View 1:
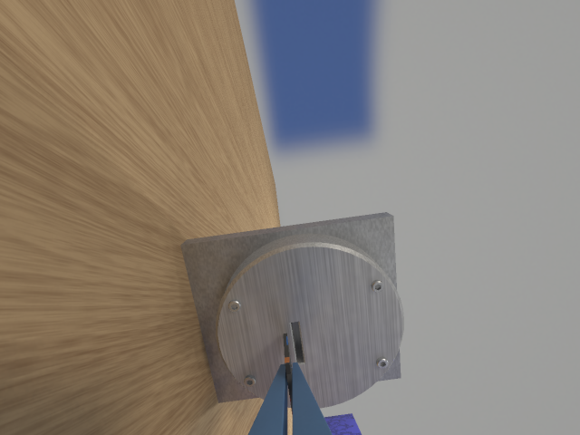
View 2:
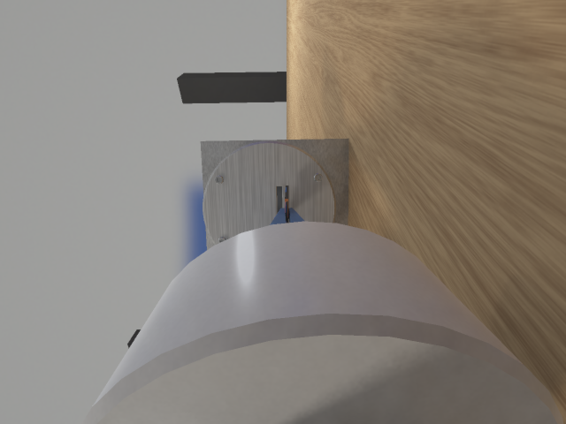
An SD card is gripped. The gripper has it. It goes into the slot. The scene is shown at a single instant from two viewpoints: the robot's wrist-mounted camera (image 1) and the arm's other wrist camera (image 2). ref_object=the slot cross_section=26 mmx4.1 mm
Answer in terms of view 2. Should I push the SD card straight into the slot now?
Not yet. Tilt the SD card's tail end 3° to the right and 17° toward the top of the picture, pivoting on its leading end. Shift the SD card 5.6 mm to the left and 2.5 mm toward the bottom of the picture. Then guide it straight in.
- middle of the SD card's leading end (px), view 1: (288, 356)
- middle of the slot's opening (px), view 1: (297, 343)
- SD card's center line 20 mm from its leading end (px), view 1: (290, 376)
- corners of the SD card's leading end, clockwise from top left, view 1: (283, 333), (287, 333), (293, 379), (289, 379)
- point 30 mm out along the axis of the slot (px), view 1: (301, 391)
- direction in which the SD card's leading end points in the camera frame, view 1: [-0.05, 0.07, 1.00]
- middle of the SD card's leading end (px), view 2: (287, 200)
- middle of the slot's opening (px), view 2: (279, 203)
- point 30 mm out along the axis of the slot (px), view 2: (280, 207)
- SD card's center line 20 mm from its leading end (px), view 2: (287, 211)
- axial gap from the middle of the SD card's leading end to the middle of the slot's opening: 5.5 mm
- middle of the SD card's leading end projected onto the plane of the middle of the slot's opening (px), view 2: (287, 199)
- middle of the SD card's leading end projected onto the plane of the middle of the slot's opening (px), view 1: (288, 348)
